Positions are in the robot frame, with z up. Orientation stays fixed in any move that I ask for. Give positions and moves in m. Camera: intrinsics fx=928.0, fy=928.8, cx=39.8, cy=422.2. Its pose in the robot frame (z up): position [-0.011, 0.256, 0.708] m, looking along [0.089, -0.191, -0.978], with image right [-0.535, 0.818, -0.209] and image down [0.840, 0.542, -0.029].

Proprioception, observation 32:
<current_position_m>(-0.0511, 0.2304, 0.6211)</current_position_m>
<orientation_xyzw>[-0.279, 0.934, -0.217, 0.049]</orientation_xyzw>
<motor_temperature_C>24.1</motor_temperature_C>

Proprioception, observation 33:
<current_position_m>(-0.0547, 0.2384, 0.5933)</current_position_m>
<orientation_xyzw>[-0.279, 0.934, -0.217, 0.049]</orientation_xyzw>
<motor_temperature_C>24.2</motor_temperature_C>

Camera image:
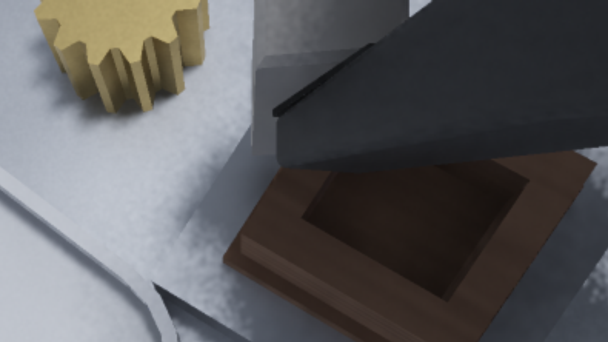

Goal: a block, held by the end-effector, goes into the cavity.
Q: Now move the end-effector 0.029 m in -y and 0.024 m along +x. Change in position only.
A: (0.0240, -0.0290, 0.0000)
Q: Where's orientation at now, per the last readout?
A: [-0.279, 0.934, -0.217, 0.049]
